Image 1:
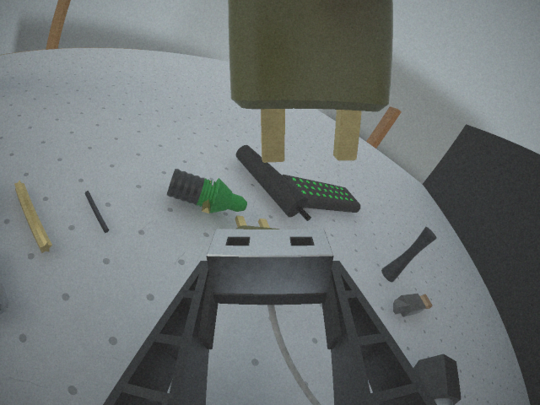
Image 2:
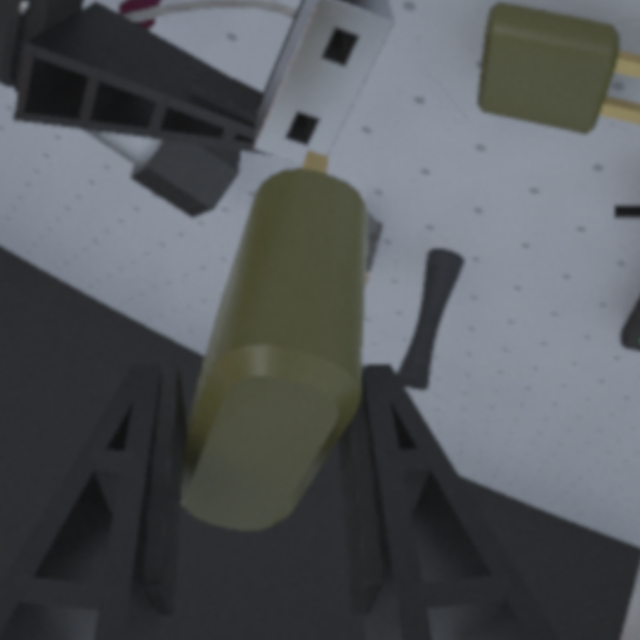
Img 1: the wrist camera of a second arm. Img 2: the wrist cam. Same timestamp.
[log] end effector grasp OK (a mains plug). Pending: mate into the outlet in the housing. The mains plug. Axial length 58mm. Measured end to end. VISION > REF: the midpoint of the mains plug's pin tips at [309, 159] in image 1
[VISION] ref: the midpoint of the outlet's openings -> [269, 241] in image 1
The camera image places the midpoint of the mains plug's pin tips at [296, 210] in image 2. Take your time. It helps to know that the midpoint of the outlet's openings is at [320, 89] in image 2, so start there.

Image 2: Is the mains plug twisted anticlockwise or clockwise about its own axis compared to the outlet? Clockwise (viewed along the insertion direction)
Anticlockwise

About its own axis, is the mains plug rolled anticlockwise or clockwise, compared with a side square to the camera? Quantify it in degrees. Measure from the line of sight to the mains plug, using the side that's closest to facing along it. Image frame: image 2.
Clockwise, 9 deg

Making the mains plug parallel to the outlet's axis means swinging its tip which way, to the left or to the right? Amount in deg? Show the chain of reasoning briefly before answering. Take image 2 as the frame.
Tip at [296, 210]
50 mm back along its center line: [260, 420]
If it were straight, that would be at [289, 430]
The difference has a component of 28.4 px to the left
At about 7.1 px/mm, that's 28.4 / 7.1 = 4.0 mm
Its tail end leans asin(4.0 / 50) = 5° that way, so its tip points to the right
So: Left, 5 deg

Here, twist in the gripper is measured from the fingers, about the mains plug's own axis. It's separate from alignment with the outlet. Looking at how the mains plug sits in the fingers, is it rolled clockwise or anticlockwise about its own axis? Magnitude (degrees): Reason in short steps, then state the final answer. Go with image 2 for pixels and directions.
Across its tip, its midline runs from [286, 207] to [306, 213]
Square in the fingers, that would run from [286, 209] to [306, 211]
So it's rolled about 15° clockwise
So: Clockwise, 15 deg

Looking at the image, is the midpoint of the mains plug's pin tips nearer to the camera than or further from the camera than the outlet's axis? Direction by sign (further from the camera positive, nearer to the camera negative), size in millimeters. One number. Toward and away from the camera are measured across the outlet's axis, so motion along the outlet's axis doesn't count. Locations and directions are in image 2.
10.8

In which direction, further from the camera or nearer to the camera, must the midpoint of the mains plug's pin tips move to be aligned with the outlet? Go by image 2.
Nearer
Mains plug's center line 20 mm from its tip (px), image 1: [312, 91]
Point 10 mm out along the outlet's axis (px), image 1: [269, 215]
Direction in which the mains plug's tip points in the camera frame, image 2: [0.13, -0.58, 0.81]
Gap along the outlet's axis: 28.9 mm
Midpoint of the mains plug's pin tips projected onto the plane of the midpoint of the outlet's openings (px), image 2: [298, 130]
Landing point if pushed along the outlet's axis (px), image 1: [304, 241]
